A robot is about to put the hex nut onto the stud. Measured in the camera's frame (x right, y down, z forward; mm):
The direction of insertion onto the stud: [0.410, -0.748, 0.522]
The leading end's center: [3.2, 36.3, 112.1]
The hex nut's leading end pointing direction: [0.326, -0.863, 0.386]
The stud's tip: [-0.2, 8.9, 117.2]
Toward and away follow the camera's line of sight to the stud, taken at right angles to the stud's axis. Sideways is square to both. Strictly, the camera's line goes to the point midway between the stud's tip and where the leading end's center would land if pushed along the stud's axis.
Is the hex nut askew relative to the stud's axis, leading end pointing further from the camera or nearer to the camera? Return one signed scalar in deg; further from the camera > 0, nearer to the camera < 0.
-9
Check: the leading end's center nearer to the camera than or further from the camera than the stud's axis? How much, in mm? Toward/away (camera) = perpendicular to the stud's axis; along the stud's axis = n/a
9.1 mm further
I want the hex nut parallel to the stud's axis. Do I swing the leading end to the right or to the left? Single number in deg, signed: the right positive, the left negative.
6
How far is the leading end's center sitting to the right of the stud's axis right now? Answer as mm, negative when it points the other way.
15.2
